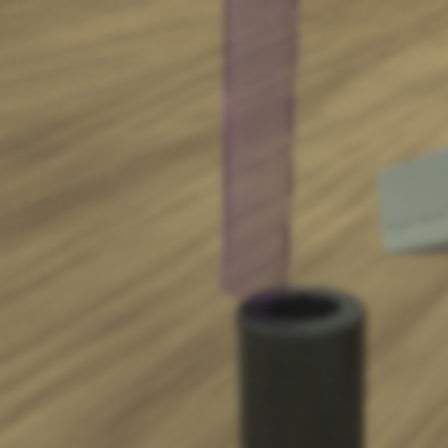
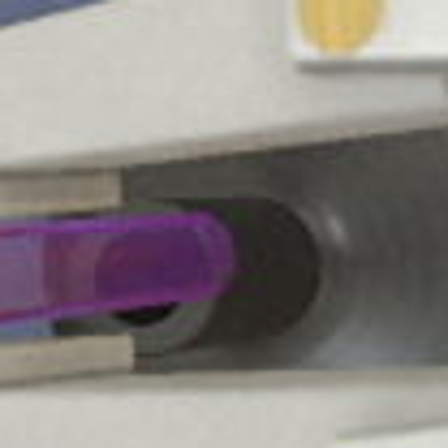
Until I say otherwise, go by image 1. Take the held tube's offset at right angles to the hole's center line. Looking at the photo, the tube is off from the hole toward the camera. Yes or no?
No

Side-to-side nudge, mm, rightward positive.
5 mm

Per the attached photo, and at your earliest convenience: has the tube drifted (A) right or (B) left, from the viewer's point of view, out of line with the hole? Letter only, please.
B

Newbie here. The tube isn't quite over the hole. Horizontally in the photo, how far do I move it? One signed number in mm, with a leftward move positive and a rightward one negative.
-5 mm

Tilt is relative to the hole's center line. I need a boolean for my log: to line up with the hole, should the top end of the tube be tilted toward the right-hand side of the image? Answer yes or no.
no

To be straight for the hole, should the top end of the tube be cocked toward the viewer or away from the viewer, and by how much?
Away from the viewer, 2°
